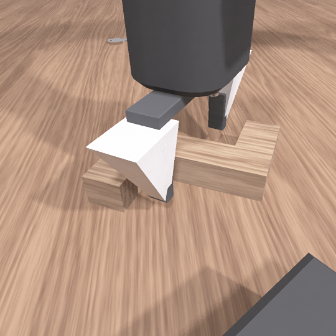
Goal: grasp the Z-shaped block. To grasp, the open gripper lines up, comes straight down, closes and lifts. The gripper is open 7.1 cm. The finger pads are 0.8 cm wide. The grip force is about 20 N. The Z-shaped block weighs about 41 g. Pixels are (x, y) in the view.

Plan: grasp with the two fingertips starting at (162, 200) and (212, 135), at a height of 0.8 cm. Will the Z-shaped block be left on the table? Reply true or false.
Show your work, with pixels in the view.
Way in: clear.
The fingers overlap it by 1.1 cm from their tips.
Width at the pads: 2.3 cm
Once gripped, the pads press on it about 5° from head-on.
Weight: about 41 g
Center of mass: (192, 160), 0.1 cm horizontally from the middle of where it's gripped
The pads can hold that.
Answer: false
